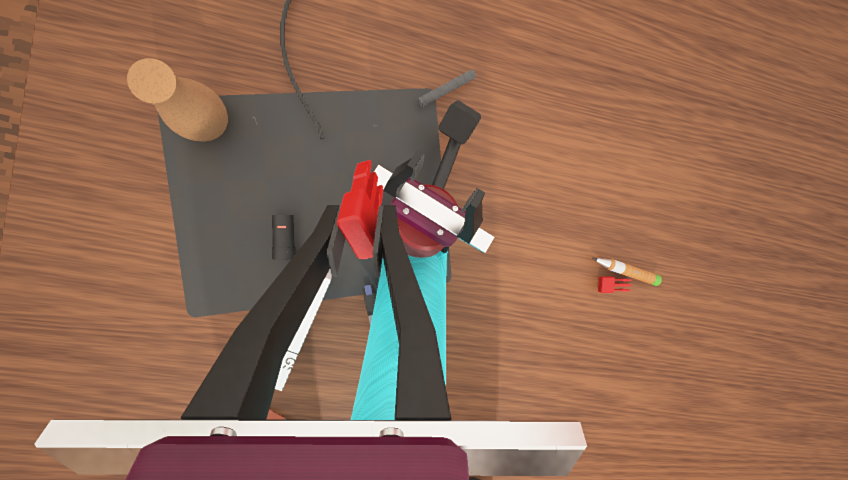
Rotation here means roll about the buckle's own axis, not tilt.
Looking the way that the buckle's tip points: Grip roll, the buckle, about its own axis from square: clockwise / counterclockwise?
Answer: Counterclockwise
